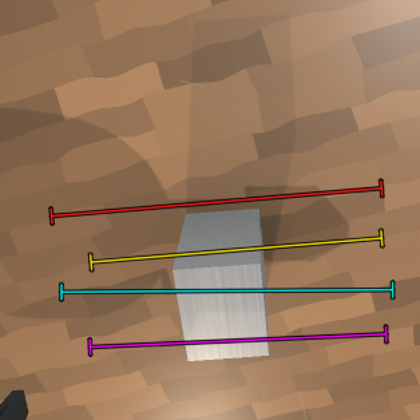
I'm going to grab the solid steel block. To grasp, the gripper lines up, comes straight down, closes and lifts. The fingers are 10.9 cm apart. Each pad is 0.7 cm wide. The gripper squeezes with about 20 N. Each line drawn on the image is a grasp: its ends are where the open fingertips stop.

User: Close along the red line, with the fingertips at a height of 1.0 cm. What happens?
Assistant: The fingers miss it, and close on air.
